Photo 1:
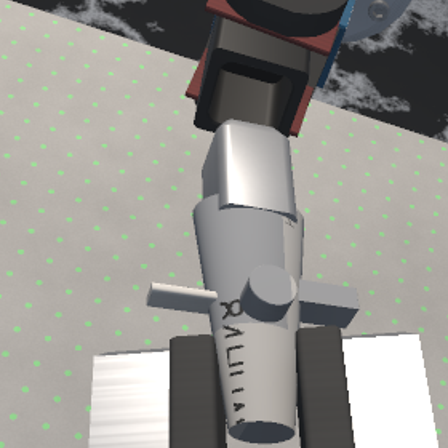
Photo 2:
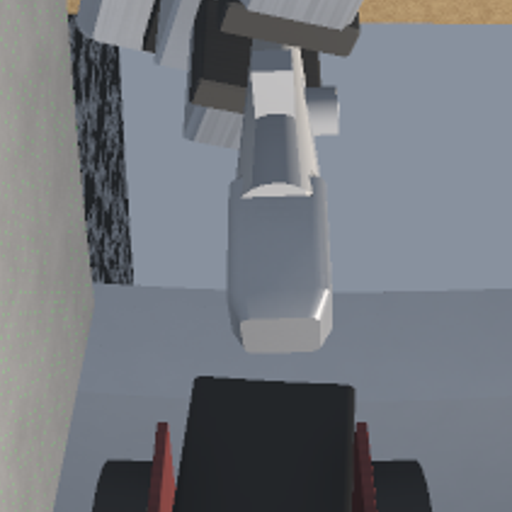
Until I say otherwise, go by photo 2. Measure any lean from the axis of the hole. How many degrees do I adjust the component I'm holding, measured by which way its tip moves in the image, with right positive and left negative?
-5.4°

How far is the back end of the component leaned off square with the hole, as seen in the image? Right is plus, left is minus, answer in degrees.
-5.4°

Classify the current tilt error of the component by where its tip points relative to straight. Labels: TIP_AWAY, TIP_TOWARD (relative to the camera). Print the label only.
TIP_AWAY

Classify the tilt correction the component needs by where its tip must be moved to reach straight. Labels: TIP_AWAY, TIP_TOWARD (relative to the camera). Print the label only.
TIP_TOWARD
